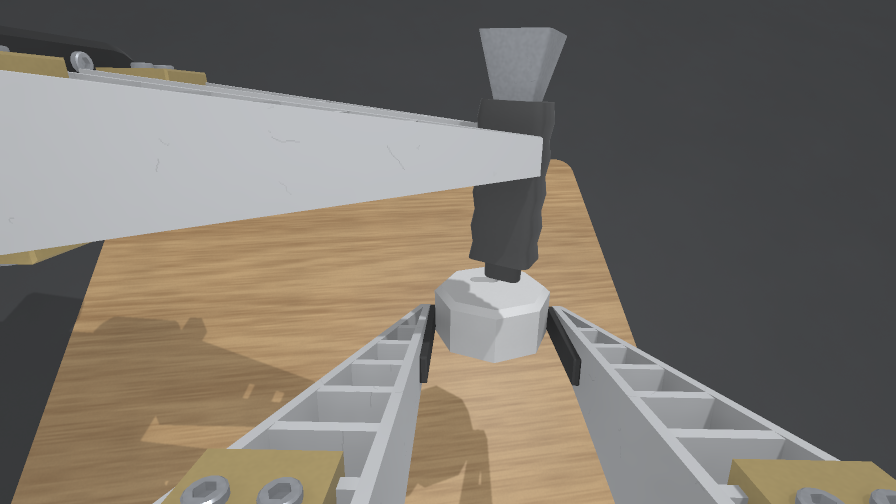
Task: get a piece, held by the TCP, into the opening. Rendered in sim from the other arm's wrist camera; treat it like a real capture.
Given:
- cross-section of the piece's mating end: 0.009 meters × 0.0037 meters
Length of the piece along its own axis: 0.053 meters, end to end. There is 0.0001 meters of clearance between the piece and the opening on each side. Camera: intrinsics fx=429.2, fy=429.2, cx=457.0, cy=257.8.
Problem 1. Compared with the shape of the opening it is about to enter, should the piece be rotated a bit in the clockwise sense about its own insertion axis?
No
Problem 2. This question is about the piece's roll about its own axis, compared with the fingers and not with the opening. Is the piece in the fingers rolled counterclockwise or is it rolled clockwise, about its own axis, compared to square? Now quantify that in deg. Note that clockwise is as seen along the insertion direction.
26 degrees clockwise
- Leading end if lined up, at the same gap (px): [486, 236]
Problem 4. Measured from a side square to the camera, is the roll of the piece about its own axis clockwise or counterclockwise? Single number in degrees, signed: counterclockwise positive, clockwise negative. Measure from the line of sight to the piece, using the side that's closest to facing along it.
-19
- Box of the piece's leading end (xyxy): [485, 272, 519, 283]
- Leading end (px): [501, 277]
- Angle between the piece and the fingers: 92 degrees
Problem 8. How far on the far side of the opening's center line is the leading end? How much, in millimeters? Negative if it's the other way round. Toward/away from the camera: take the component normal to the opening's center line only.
-31.0
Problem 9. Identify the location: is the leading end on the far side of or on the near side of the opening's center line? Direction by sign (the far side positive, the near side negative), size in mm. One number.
-31.0
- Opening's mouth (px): [484, 279]
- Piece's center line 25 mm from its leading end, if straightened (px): [507, 173]
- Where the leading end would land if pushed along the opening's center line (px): [499, 330]
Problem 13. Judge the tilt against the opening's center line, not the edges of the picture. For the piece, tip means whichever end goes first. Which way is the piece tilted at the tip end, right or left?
Left
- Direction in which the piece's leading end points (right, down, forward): [-0.05, 0.93, 0.36]
